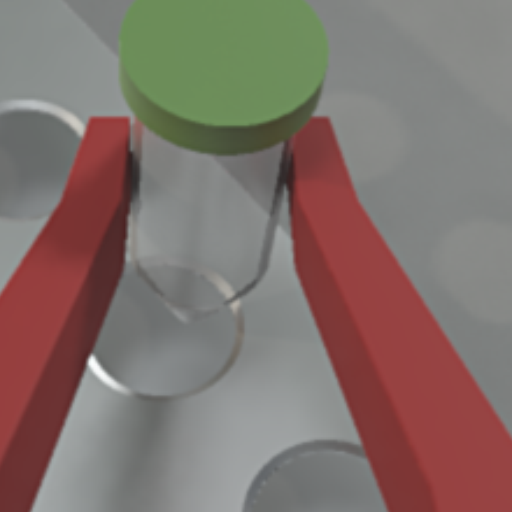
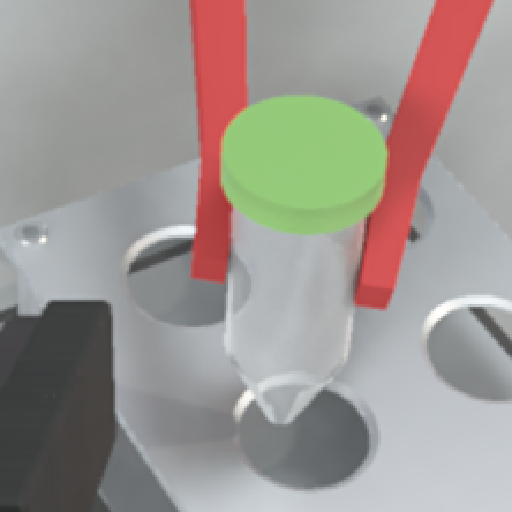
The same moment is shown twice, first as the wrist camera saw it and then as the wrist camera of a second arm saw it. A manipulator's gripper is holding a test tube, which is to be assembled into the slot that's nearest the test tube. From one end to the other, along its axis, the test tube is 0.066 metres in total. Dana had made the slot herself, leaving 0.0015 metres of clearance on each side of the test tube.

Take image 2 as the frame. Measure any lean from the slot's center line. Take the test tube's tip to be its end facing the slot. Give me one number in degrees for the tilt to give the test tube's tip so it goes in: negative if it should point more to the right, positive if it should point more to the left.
+2°
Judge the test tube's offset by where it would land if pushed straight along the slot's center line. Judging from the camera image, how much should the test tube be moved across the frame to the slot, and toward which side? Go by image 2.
5.0 mm toward the right
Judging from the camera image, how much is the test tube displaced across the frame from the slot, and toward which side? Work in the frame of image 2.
5.0 mm toward the left
